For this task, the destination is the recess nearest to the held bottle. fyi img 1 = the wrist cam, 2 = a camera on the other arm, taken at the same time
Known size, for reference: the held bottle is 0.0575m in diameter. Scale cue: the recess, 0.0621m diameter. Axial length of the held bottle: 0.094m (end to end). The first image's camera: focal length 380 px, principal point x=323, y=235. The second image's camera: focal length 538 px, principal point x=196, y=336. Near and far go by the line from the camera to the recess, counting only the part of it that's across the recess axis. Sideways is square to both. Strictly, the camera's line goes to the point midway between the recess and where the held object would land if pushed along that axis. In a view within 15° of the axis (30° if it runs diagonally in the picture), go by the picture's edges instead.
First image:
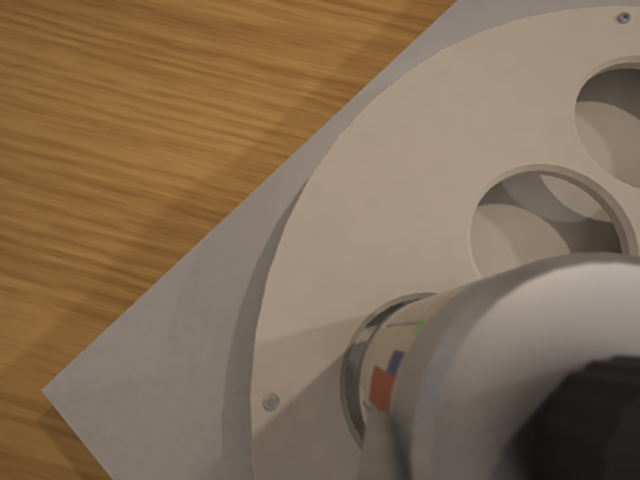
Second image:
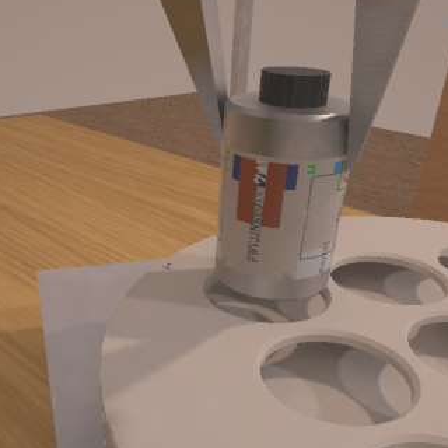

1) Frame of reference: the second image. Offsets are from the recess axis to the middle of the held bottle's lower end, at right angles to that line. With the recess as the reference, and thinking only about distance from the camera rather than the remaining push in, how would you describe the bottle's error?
Further from the camera than the target
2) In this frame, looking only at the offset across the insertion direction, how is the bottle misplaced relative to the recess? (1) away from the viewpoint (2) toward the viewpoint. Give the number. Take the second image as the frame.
1
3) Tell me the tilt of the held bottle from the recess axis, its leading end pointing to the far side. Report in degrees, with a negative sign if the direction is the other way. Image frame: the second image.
0
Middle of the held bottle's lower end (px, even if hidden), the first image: x=442, y=386
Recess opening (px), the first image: x=433, y=386
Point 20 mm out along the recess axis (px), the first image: x=451, y=395
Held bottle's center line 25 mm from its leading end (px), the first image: x=470, y=398
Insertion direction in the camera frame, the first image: [0.00, 0.25, 0.97]
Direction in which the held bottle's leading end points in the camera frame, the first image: [-0.01, 0.25, 0.97]
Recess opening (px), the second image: x=266, y=290
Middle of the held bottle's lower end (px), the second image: x=270, y=275
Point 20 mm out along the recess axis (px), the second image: x=270, y=254
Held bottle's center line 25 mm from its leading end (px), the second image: x=276, y=228
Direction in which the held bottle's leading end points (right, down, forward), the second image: [-0.04, 0.84, 0.55]
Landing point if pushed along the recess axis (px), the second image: x=269, y=289
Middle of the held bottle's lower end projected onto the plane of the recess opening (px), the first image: x=435, y=383
